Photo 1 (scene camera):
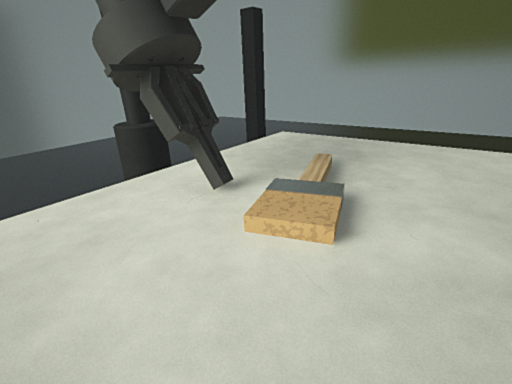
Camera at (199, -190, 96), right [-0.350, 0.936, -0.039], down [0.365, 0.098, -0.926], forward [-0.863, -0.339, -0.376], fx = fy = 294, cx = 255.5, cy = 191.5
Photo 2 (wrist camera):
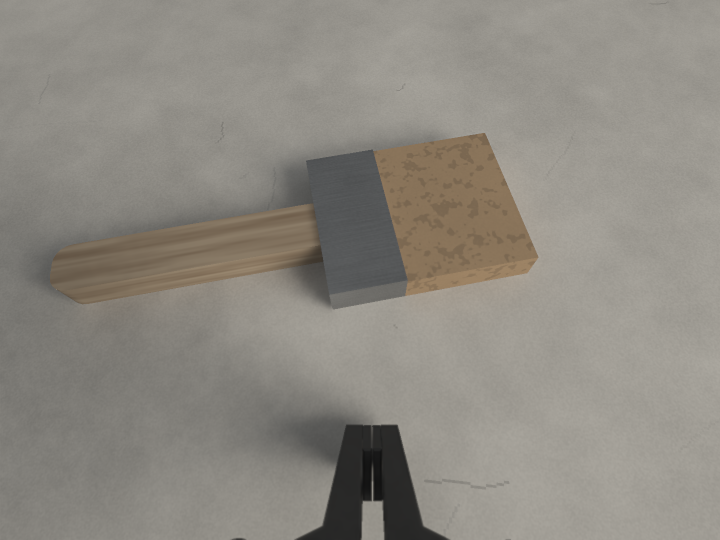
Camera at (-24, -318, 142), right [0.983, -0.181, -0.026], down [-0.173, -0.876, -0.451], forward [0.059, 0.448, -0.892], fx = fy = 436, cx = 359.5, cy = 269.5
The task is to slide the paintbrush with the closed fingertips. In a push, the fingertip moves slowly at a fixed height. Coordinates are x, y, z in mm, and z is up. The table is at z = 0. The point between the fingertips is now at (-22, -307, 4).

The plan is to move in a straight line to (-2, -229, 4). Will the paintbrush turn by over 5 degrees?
Yes

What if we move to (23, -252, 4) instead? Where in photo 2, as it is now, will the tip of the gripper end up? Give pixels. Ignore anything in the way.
(466, 260)

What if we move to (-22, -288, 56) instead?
(354, 330)

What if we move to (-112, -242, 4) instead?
(81, 300)
